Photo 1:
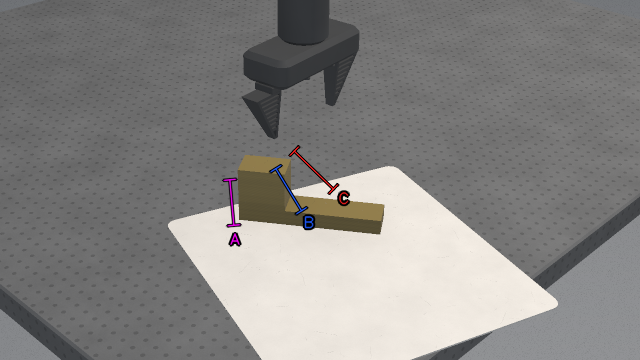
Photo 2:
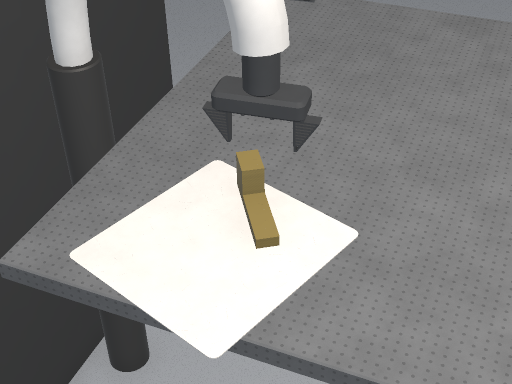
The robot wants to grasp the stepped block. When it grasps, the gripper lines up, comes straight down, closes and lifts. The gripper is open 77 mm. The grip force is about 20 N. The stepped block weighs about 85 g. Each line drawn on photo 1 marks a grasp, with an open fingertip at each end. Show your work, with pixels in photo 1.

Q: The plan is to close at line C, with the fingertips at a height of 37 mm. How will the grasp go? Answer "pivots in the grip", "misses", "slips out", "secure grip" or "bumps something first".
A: Open fingertips: [294, 151] and [333, 189]
Way in: clear.
Between the pads: nothing. They close 17 mm to the side of it.
Answer: misses
